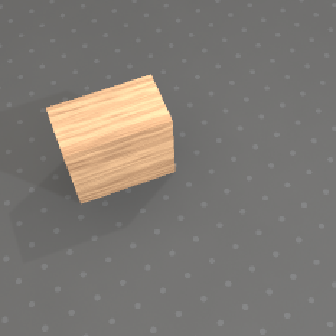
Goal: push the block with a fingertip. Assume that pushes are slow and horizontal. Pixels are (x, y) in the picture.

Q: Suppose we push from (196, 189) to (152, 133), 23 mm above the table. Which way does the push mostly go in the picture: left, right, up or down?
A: up

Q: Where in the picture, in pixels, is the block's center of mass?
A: (114, 141)

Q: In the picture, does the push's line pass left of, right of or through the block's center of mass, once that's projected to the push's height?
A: Right of it

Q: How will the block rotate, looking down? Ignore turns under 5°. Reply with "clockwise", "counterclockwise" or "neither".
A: counterclockwise
